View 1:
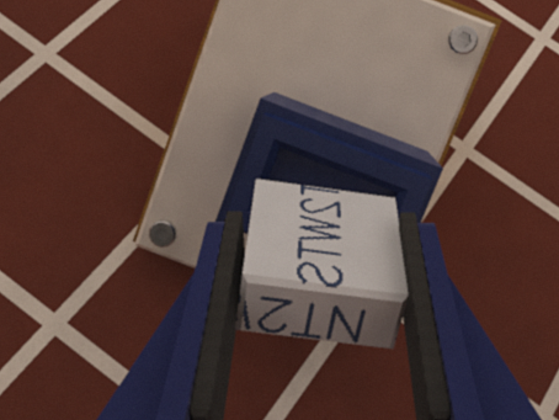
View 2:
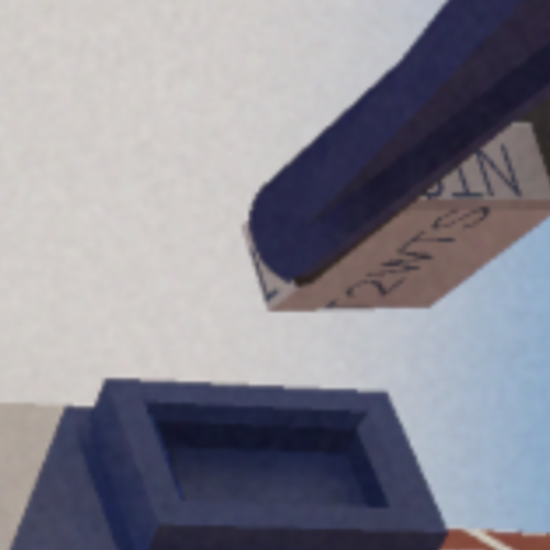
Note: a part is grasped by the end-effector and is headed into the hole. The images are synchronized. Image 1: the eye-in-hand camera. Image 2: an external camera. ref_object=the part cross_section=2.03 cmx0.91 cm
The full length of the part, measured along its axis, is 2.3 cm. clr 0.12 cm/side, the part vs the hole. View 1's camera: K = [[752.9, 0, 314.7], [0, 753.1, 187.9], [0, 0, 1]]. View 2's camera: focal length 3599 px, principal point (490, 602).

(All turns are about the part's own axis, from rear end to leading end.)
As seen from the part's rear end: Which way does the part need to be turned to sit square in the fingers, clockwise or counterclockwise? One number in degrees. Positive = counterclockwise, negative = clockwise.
8.9

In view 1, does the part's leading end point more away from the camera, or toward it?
Away

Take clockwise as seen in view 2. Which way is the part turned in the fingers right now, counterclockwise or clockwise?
Clockwise

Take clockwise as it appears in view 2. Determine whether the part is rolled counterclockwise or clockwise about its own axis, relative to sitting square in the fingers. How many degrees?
Clockwise, 8.9°

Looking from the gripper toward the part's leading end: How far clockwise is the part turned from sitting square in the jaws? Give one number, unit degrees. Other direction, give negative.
8.9
